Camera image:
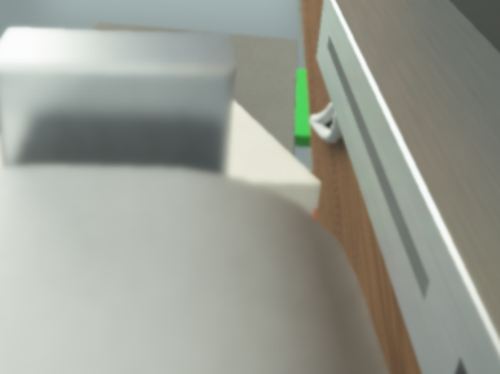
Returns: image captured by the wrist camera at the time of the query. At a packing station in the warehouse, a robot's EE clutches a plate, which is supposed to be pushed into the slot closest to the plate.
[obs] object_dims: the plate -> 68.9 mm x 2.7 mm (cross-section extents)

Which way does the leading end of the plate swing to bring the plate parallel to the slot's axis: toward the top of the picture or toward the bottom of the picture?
up

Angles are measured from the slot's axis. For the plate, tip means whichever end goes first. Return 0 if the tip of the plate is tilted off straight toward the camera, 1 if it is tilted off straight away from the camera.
0

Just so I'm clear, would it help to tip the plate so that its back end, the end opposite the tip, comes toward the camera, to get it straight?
Yes

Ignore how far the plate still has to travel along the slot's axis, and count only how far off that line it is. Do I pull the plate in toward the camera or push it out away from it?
Pull it in toward the camera, 12 mm.

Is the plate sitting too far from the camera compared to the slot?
Yes

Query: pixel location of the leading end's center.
(294, 121)

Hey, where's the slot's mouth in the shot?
(362, 127)

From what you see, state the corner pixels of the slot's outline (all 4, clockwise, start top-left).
(328, 34), (429, 281), (424, 301), (327, 47)

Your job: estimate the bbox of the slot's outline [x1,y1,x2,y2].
[327, 34, 429, 301]

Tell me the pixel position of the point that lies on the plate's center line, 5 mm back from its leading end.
(267, 118)

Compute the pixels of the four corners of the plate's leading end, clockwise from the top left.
(297, 40), (291, 245), (289, 260), (296, 50)

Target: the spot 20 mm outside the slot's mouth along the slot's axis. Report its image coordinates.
(239, 121)

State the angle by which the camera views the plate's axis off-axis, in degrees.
88 degrees

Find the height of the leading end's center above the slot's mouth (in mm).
9 mm

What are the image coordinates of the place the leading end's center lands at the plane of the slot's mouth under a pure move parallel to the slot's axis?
(345, 123)

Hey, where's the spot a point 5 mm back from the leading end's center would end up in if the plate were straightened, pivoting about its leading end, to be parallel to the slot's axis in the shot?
(267, 120)
